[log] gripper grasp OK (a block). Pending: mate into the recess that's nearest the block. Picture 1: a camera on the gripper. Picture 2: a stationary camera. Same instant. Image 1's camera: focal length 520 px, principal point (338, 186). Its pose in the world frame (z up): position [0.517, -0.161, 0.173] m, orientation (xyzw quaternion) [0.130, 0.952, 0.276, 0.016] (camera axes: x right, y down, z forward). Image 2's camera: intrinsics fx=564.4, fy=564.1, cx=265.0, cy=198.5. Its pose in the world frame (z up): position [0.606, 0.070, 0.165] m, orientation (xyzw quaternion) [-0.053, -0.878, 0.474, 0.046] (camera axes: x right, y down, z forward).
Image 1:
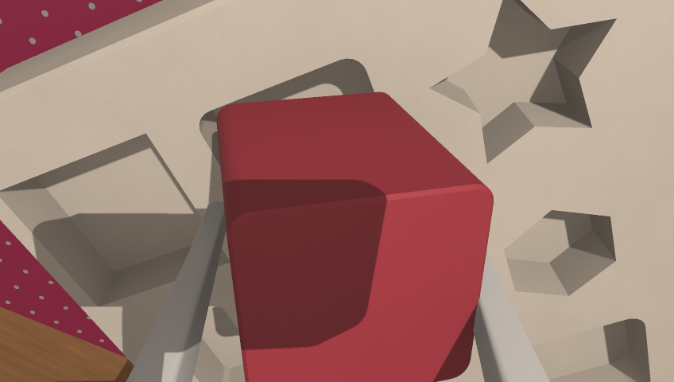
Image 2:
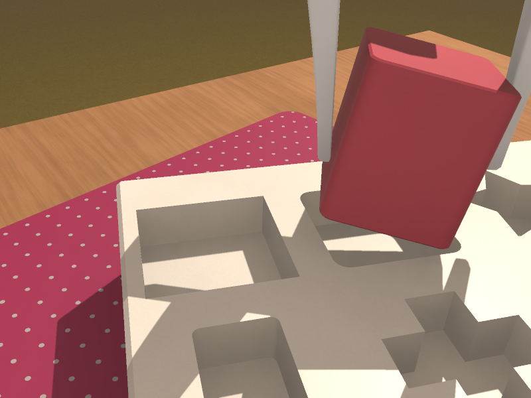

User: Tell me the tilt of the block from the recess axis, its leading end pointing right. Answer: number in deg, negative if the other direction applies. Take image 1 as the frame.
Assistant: -11

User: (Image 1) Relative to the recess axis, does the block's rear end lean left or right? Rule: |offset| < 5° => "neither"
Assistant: Right

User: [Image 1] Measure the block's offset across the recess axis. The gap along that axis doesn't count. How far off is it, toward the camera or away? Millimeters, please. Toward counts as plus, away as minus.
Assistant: -0.8 mm

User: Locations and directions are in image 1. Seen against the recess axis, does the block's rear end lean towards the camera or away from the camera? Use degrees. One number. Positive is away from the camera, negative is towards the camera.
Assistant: -5

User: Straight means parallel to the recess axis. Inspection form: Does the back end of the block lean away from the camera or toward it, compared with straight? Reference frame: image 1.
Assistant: The back end leans 5° toward the camera.

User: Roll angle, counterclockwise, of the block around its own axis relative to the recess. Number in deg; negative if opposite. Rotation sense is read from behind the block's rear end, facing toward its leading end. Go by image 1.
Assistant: -21

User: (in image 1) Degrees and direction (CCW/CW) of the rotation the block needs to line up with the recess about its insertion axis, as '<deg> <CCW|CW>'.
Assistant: 21 CCW
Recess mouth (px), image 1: (309, 160)
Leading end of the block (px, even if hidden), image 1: (310, 178)
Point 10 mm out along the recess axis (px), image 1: (308, 178)
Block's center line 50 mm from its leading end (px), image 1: (360, 295)
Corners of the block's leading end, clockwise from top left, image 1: (217, 106), (390, 92), (385, 236), (235, 257)
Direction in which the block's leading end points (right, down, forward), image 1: [-0.23, -0.45, 0.86]
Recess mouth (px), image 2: (376, 220)
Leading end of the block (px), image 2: (380, 202)
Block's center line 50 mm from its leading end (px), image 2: (432, 70)
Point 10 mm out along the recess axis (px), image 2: (380, 197)
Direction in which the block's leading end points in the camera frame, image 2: [-0.23, 0.84, 0.48]
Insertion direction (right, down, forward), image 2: [-0.03, 0.84, 0.55]
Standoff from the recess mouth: 8.3 mm
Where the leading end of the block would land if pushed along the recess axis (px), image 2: (377, 221)
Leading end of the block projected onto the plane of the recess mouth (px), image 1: (310, 162)
